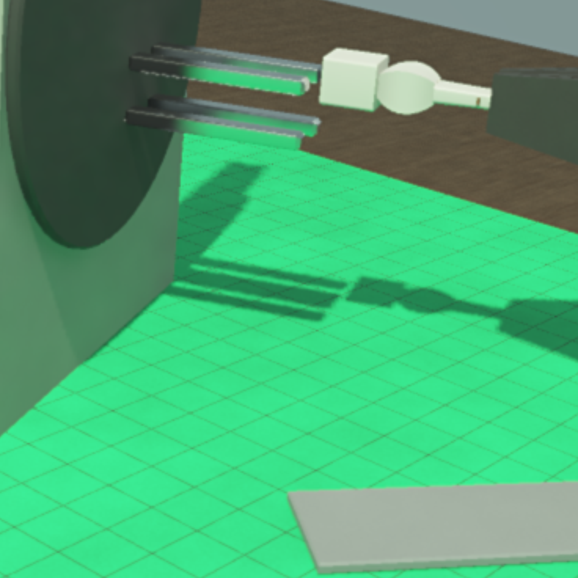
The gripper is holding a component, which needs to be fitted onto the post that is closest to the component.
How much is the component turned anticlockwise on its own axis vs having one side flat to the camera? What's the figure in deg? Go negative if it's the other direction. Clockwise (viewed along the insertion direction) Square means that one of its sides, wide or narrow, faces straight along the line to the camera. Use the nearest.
13

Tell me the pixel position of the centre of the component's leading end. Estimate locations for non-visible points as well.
(328, 75)

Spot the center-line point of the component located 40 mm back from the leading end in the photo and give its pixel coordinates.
(460, 94)

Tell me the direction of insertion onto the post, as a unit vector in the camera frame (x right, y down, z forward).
[-0.97, -0.14, 0.21]

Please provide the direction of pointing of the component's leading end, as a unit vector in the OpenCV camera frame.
[-0.97, -0.15, 0.21]

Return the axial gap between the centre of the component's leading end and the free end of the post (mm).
1.5 mm

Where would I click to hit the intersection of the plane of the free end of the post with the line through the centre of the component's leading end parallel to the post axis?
(323, 74)
